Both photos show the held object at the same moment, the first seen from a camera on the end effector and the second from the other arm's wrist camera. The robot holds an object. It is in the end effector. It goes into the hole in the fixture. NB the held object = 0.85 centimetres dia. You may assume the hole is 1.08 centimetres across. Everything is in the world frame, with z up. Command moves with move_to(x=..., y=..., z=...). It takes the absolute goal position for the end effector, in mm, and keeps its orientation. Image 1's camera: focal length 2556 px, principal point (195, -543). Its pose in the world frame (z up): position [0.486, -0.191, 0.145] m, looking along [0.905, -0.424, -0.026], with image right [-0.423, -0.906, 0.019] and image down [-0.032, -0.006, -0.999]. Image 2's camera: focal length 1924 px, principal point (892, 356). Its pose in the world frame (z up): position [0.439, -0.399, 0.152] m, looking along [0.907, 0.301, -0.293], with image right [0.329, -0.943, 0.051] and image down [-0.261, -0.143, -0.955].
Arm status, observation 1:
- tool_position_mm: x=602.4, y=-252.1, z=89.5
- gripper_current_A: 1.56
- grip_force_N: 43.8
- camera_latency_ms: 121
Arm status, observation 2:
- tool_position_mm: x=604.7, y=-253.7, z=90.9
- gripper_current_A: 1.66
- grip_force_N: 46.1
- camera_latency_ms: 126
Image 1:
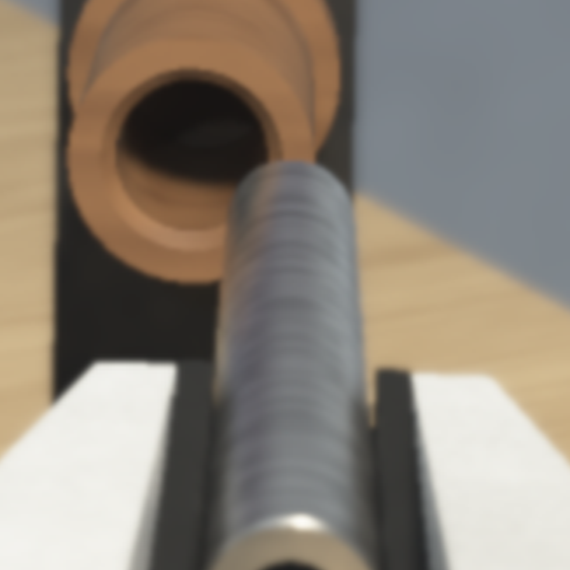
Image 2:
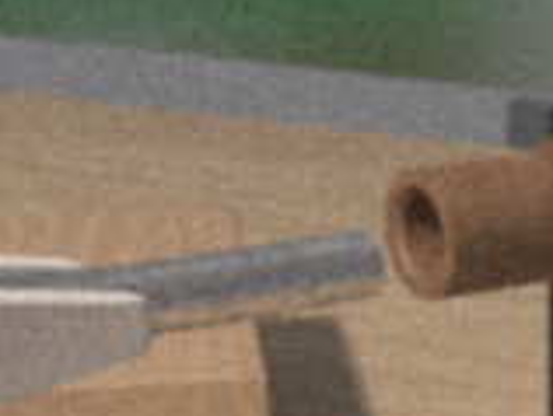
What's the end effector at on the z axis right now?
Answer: 90.9 mm
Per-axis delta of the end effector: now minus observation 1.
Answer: x=2.3, y=-1.6, z=1.4
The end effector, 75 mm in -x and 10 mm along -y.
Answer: move_to(x=529.7, y=-263.7, z=90.9)
